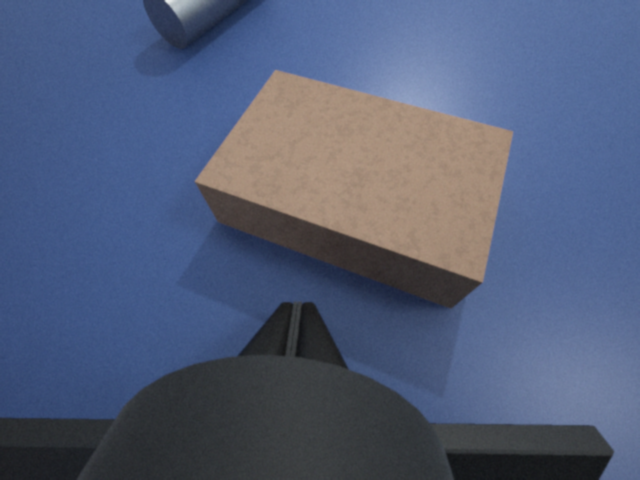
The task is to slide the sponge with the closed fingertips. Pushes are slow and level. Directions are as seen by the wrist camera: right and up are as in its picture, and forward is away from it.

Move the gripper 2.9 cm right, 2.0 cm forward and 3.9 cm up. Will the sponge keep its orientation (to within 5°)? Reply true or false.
false

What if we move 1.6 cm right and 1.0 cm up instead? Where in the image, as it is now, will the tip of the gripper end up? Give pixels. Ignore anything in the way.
[344, 287]

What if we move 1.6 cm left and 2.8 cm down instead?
[252, 396]
